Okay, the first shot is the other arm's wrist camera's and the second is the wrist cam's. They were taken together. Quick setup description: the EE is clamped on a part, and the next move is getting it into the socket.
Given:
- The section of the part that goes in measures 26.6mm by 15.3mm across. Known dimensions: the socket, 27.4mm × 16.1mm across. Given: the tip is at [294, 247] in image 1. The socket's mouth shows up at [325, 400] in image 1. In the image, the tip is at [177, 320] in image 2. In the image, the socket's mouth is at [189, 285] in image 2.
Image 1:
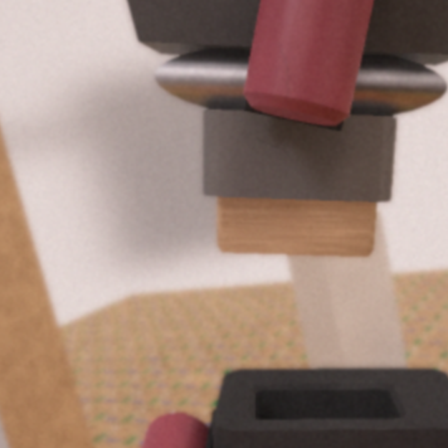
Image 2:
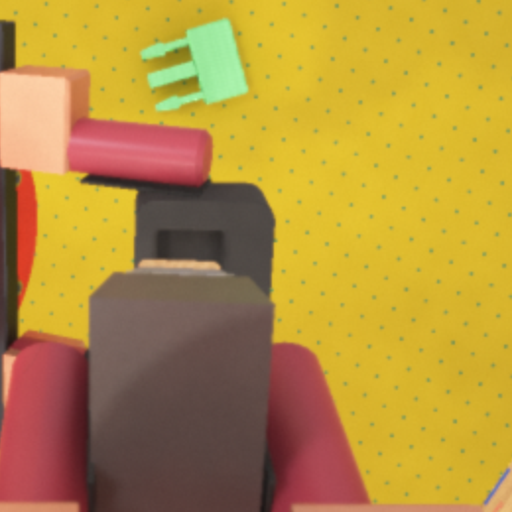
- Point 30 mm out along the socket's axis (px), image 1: [326, 247]
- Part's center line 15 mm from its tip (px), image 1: [297, 161]
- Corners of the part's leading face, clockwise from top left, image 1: [226, 237], [359, 241], [370, 257], [219, 253]
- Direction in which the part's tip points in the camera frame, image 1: [-0.04, 0.97, 0.25]
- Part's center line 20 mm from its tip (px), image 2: [176, 375]
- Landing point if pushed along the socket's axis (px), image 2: [172, 261]
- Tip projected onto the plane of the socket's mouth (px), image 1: [294, 409]
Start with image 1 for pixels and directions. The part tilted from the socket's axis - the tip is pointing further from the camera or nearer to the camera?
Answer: Further
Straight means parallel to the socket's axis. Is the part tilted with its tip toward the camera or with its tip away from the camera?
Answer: It's tilted 2.7° with its tip away from the camera.
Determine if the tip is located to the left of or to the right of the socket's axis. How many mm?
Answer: 6 mm left
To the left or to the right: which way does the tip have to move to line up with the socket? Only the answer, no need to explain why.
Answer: Right
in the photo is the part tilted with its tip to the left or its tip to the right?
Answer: left
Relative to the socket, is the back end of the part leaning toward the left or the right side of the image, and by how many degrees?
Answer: Toward the right side, 2.1 degrees
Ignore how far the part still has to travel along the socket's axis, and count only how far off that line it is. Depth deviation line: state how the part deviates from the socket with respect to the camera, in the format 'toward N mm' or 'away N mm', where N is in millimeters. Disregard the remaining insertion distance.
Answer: toward 5 mm
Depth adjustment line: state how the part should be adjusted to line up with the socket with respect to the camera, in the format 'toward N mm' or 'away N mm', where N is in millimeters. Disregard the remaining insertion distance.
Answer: away 5 mm
